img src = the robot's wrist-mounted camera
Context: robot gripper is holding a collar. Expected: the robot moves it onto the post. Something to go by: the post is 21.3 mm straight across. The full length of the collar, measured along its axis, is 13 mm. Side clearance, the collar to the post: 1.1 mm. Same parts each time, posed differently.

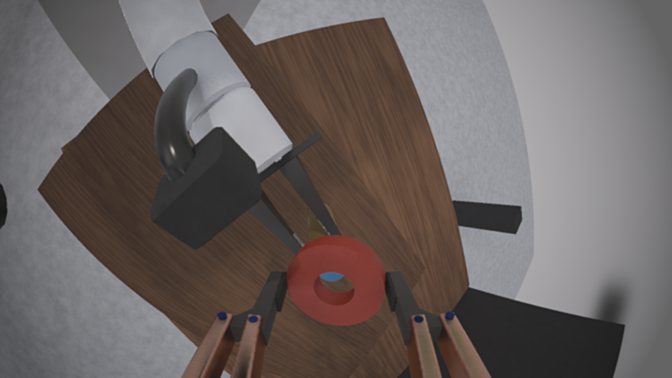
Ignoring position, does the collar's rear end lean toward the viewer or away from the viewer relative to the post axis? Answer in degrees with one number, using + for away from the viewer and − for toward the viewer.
-5
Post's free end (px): x=332, y=269
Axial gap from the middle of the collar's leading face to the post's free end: 31 mm

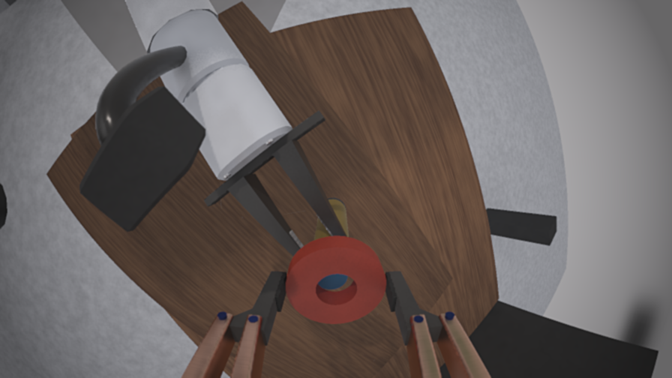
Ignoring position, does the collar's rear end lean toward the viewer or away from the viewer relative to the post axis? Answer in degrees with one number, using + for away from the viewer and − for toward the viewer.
+3
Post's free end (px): x=330, y=275
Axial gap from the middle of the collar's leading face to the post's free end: 2 mm

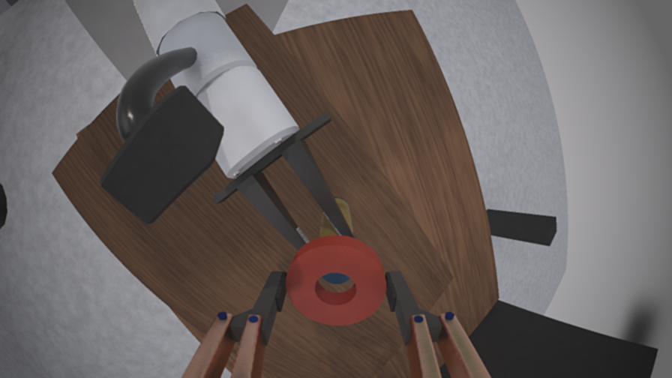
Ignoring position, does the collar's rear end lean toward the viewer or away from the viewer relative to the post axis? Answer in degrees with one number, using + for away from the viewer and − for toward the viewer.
0
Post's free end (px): x=336, y=270
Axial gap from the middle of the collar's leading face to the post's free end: 9 mm

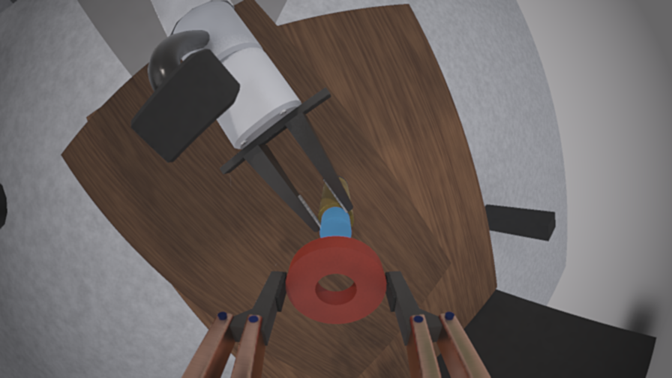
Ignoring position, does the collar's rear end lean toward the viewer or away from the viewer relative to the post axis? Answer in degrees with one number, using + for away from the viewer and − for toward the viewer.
+3
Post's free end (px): x=335, y=233
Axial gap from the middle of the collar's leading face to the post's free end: 28 mm

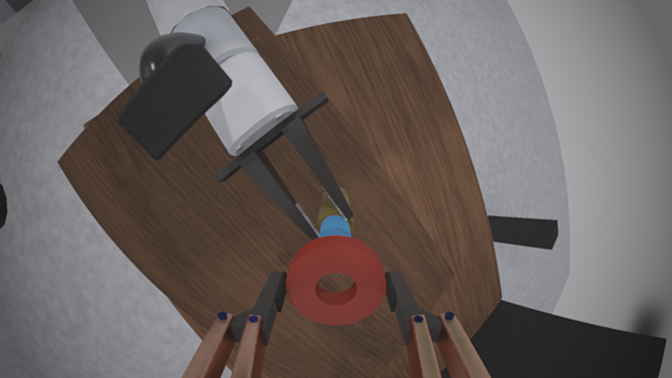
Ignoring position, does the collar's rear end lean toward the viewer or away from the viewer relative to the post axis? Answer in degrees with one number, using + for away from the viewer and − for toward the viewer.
+3
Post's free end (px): x=335, y=242
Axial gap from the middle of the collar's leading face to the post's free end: 17 mm

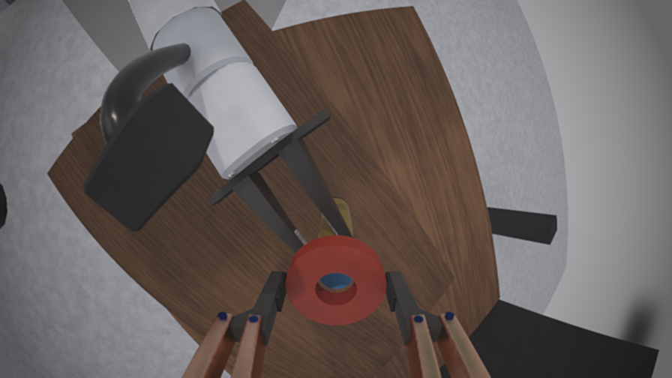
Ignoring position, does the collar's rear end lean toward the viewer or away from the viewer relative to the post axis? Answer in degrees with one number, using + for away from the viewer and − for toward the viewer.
0
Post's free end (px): x=336, y=275
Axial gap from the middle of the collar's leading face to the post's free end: 2 mm

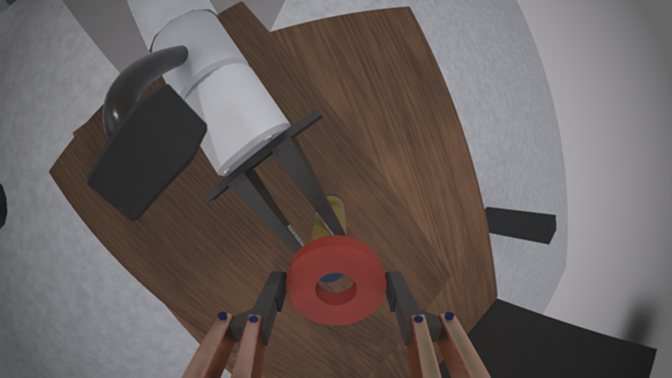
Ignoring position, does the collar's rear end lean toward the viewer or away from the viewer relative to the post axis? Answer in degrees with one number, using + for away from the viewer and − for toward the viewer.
0
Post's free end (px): x=327, y=268
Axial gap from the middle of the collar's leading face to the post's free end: 8 mm
